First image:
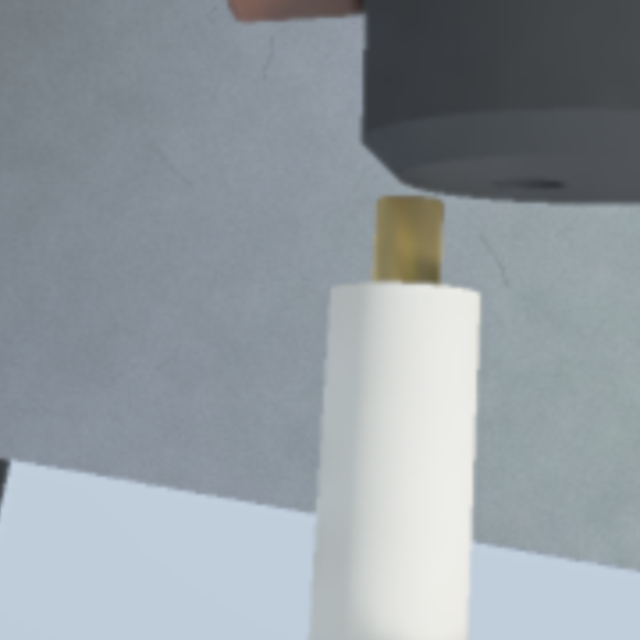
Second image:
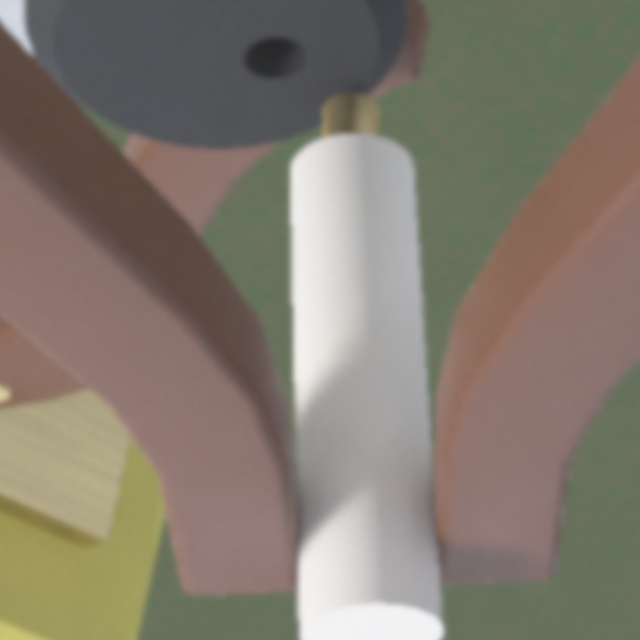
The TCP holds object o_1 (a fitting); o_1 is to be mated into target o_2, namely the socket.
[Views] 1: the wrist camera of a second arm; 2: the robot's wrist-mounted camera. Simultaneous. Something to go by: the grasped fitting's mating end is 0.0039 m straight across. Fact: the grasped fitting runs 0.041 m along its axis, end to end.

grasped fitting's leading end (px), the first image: [410, 200]
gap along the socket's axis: 0.9 mm

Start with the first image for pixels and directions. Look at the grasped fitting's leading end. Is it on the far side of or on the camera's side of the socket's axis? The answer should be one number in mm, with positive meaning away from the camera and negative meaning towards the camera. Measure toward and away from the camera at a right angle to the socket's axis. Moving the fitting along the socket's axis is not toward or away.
0.6

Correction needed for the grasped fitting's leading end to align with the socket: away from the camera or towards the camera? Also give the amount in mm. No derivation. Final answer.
0.6 mm towards
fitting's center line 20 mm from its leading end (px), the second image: [359, 350]
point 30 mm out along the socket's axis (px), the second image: [284, 427]

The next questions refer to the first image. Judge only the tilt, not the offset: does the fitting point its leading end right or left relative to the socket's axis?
right
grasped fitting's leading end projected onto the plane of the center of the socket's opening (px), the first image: [410, 184]
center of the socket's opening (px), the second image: [276, 59]
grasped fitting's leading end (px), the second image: [349, 108]
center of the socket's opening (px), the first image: [527, 184]
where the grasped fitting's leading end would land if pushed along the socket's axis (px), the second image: [349, 98]
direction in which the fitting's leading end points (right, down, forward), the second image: [-0.04, -0.90, 0.44]

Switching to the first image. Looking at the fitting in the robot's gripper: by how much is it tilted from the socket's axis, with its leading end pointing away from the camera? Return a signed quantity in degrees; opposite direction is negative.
1
